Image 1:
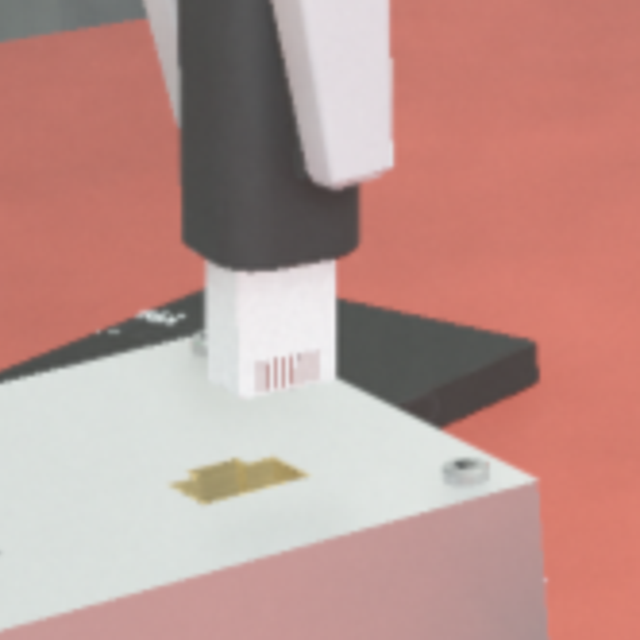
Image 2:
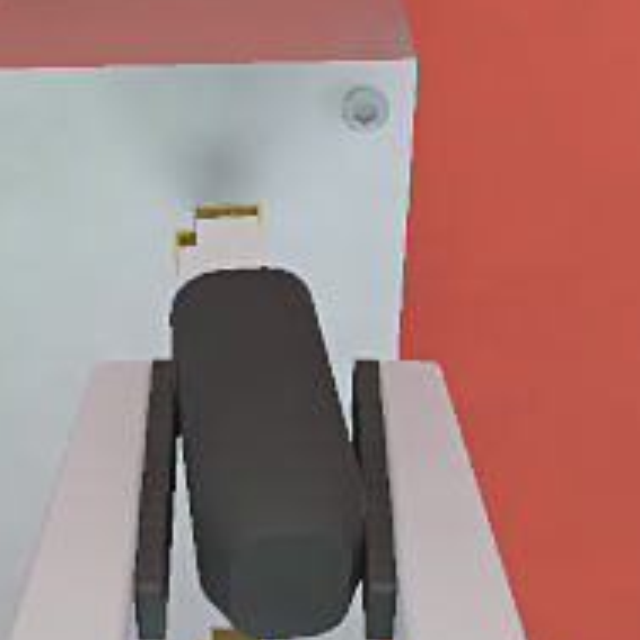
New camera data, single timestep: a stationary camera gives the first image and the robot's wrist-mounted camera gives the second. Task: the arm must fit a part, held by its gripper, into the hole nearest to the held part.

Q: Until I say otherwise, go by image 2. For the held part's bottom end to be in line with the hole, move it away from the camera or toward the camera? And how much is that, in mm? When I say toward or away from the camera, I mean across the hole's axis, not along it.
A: Away, 5 mm
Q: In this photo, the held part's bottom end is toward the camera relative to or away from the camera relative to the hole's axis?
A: Toward
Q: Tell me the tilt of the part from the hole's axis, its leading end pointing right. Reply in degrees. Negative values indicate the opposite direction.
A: -4
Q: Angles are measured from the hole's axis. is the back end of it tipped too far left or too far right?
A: right
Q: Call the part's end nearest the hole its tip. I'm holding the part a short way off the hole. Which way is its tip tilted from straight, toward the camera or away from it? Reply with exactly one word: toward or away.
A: away
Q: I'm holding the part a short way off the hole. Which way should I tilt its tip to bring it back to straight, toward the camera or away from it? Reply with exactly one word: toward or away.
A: toward
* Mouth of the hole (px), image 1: [239, 480]
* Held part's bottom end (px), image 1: [271, 381]
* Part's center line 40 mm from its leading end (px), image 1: [269, 12]
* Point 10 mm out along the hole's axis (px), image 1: [230, 390]
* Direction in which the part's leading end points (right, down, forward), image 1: [-0.07, 0.90, 0.43]
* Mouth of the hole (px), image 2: [228, 251]
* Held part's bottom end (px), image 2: [227, 262]
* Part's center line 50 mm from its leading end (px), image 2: [285, 561]
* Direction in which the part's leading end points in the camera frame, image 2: [-0.12, -0.60, 0.79]
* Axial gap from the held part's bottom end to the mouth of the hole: 10 mm
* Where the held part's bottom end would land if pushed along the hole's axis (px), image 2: [224, 215]
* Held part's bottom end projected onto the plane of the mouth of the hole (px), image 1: [279, 468]
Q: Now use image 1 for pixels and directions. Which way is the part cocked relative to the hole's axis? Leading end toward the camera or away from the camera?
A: Away
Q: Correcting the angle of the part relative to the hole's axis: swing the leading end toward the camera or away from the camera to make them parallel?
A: Toward
